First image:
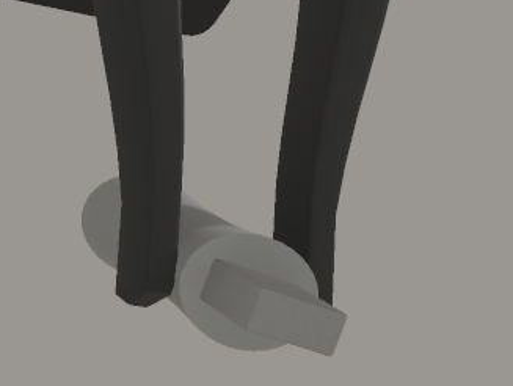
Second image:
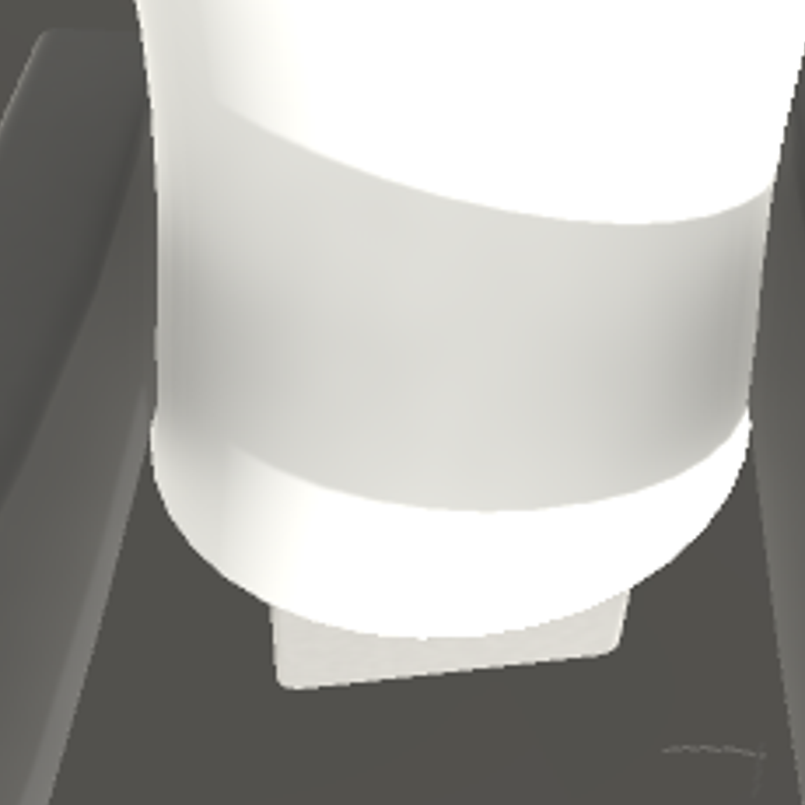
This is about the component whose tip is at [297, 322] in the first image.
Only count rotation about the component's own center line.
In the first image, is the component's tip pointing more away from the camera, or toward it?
toward
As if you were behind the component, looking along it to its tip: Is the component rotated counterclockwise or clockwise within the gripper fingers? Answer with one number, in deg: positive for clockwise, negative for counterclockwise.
-8
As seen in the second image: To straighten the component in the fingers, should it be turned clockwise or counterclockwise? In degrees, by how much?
clockwise, 8°
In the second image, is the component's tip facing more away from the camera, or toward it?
away
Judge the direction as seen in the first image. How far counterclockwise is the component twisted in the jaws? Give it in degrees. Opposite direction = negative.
-8
